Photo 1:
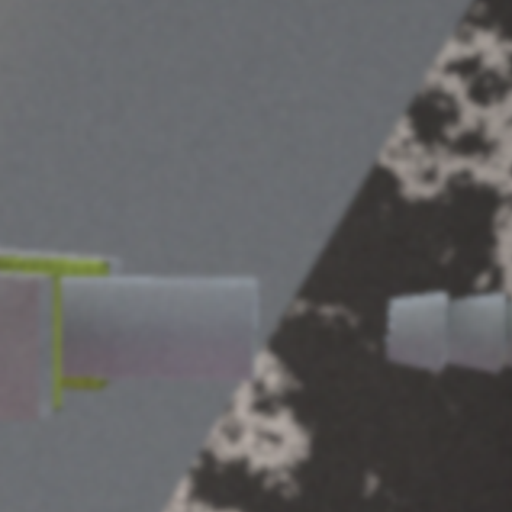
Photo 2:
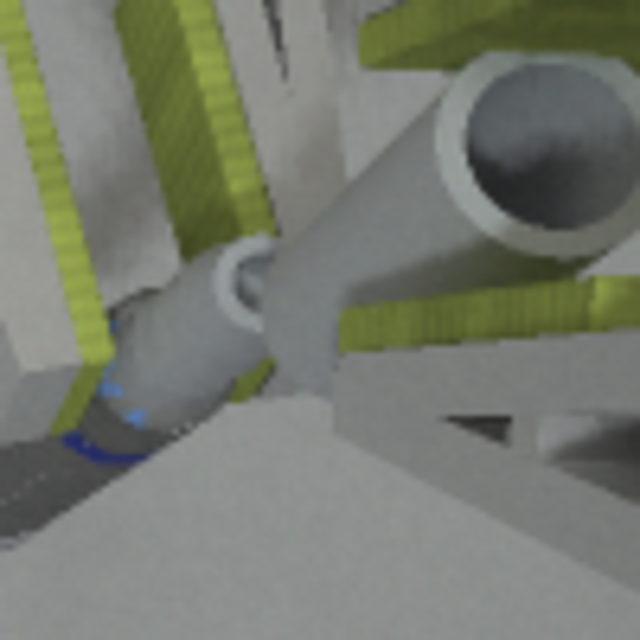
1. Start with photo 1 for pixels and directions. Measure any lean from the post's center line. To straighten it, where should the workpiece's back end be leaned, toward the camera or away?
It should be leaned away from the camera.
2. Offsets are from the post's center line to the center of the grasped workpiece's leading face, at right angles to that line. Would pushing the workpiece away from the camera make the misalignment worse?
Yes
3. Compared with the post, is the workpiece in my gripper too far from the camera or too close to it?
It's too far from the camera.
